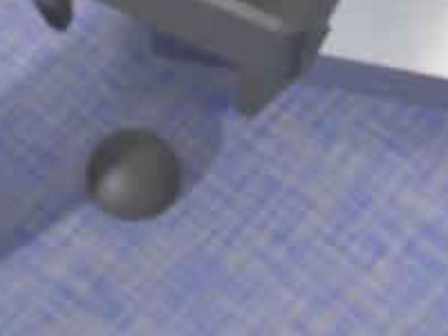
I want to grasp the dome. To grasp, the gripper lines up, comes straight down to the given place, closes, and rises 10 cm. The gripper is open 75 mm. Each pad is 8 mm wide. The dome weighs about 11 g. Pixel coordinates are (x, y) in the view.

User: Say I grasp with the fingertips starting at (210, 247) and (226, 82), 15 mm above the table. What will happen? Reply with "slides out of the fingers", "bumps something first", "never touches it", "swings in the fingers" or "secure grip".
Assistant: never touches it
